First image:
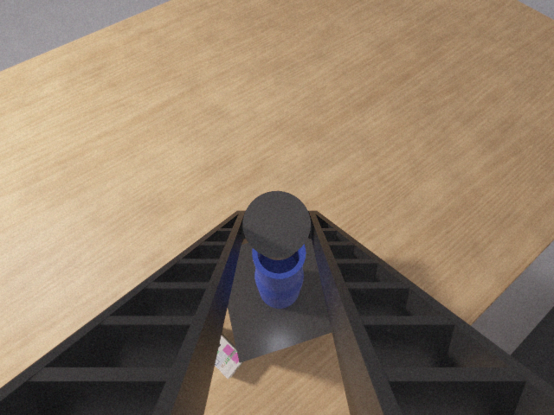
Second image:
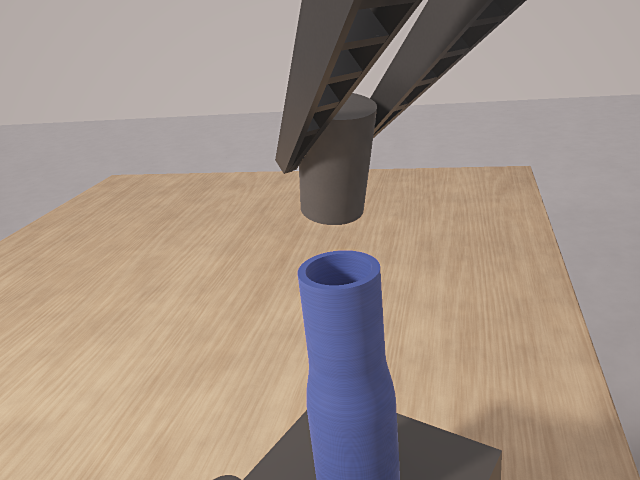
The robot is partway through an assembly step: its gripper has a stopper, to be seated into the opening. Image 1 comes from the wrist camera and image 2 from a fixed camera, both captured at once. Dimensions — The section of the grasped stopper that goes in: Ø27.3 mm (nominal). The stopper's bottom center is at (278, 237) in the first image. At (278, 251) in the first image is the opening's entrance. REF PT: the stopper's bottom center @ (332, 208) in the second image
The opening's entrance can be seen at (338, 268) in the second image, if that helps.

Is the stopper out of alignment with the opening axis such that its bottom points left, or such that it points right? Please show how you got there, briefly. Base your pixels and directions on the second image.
Bottom at (332, 208)
30 mm back along its center line: (335, 138)
If it were straight, that would be at (325, 135)
The difference has a component of 9.5 px right
At about 2.66 px/mm, that's 9.5 / 2.66 = 3.6 mm
Its upper end leans asin(3.6 / 30) = 7° that way, so its bottom points left
Answer: left
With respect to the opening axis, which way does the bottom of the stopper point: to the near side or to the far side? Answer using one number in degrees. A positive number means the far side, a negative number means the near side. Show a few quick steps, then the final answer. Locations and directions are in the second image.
Bottom at (332, 208)
30 mm back along its center line: (335, 138)
If it were straight, that would be at (325, 135)
The difference has a component of 3.2 px to the near side
At about 0.67 px/mm, that's 3.2 / 0.67 = 4.8 mm
Its upper end leans asin(4.8 / 30) = 9° that way, so its bottom points to the far side
Answer: 9
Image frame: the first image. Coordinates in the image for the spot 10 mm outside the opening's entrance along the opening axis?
(278, 247)
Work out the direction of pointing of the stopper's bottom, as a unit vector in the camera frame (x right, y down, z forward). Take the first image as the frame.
[0.02, 0.24, 0.97]
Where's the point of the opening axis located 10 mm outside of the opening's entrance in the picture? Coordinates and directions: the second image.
(336, 247)
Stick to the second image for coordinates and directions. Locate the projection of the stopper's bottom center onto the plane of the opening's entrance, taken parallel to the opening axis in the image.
(337, 268)
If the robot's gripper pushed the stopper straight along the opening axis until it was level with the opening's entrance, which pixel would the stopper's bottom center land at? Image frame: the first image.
(278, 251)
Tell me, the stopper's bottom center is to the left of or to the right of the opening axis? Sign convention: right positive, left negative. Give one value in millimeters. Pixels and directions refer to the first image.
-0.3
